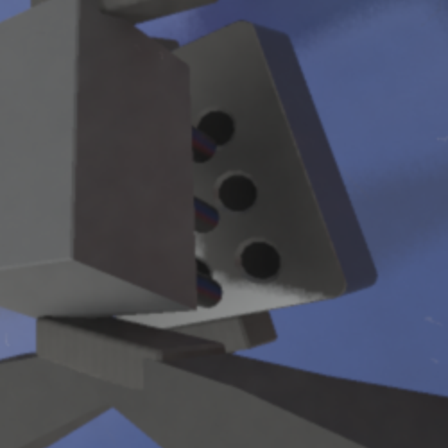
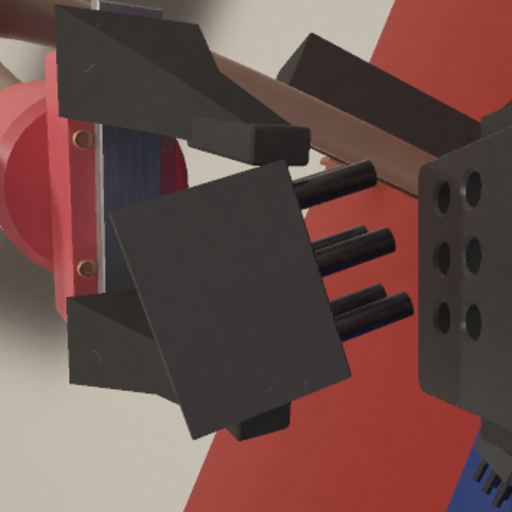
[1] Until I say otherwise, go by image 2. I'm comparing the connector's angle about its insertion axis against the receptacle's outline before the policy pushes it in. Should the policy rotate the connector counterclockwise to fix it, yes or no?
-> Yes.

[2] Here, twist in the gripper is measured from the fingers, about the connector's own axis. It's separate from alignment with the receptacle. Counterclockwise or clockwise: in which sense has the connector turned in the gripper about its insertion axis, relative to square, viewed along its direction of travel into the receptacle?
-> Counterclockwise

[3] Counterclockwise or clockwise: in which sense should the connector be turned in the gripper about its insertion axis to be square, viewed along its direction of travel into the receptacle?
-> Clockwise

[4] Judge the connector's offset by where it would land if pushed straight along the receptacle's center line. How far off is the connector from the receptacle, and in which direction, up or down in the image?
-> 3.4 mm up

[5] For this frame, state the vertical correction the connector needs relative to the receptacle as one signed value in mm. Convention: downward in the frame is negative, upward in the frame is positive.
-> -3.4 mm

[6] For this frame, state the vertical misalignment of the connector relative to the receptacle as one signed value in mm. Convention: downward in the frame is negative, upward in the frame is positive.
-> +3.4 mm

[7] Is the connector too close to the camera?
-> No.

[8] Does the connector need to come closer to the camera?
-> Yes.

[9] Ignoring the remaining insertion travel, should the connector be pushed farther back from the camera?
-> No.

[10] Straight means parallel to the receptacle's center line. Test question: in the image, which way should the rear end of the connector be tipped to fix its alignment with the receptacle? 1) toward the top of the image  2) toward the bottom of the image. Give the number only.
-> 1

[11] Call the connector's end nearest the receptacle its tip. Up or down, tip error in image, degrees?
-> Up 19°

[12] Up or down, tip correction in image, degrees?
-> Down 19°
